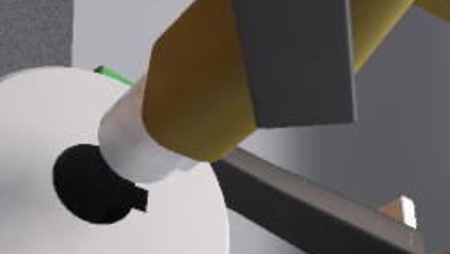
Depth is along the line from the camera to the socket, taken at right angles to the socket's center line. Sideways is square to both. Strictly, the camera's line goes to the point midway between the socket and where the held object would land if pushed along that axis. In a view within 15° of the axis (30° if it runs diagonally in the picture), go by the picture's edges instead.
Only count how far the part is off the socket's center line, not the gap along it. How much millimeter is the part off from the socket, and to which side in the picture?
0.7 mm to the right
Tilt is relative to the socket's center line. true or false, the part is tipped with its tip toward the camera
false
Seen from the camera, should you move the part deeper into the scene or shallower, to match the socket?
Shallower
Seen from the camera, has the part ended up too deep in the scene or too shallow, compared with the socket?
Too deep
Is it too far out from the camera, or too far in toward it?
Too far out from the camera, 2.5 mm.
